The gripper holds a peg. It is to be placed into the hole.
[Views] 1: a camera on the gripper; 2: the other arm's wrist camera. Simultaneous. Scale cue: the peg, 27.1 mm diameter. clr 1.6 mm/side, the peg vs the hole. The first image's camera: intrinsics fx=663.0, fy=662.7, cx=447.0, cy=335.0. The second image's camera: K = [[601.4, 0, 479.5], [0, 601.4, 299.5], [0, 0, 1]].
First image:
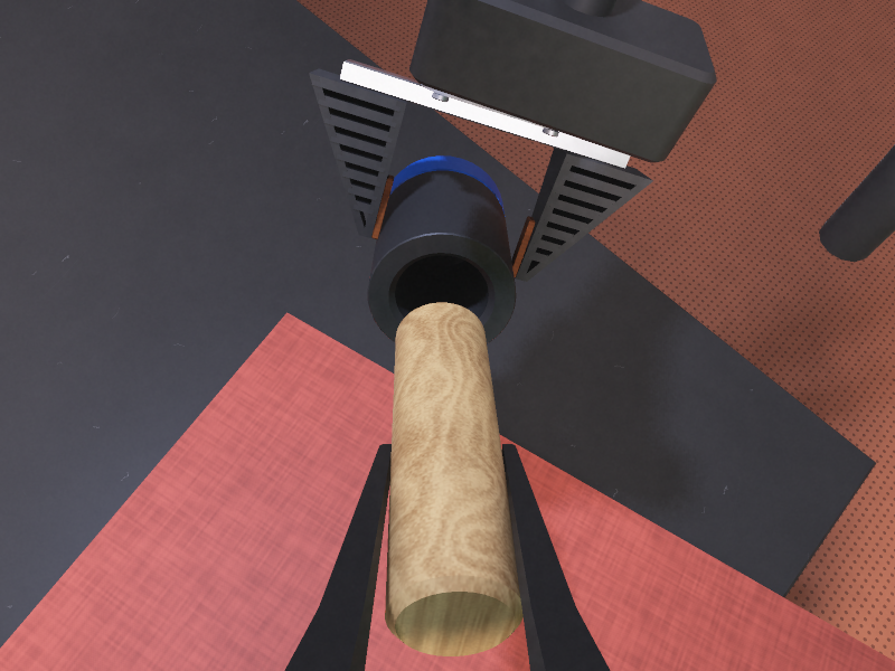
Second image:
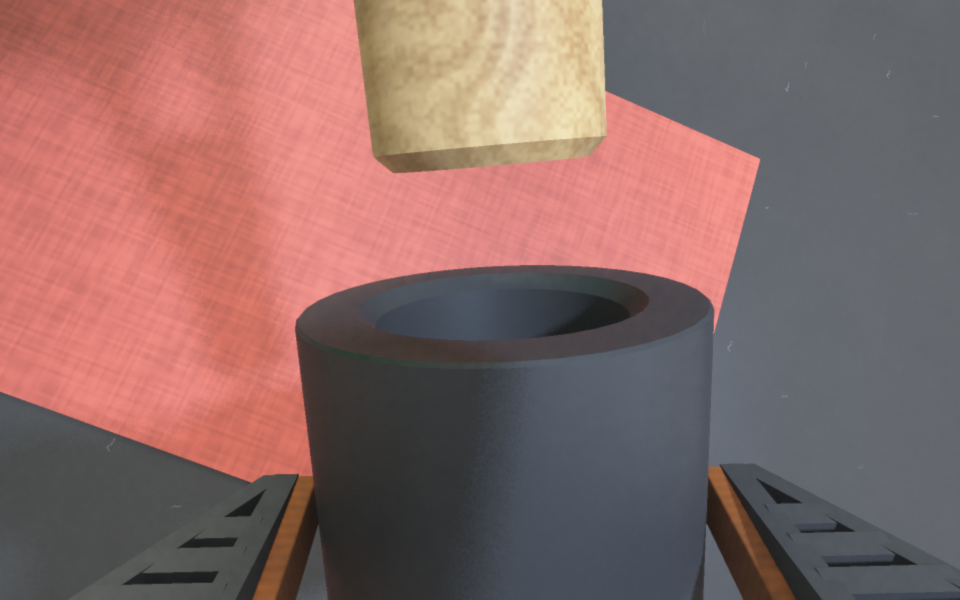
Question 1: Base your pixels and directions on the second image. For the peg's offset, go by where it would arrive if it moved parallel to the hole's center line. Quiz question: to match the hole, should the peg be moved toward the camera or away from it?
Toward it

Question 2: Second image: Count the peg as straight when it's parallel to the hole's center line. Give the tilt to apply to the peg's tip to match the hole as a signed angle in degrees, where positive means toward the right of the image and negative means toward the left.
-2°

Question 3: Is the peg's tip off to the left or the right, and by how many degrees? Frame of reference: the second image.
The right, 2°
